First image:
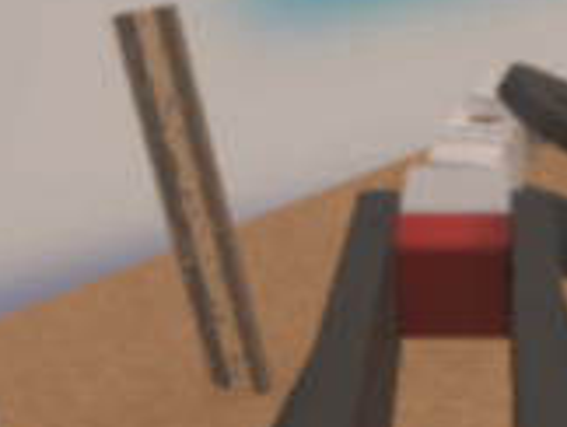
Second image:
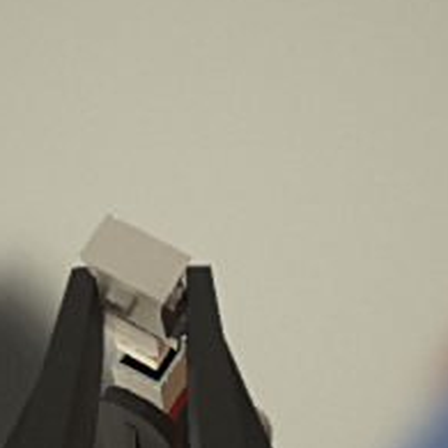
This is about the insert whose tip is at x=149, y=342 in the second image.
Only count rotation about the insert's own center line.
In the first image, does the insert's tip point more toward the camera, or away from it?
Toward
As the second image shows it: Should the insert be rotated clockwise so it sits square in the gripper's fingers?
No
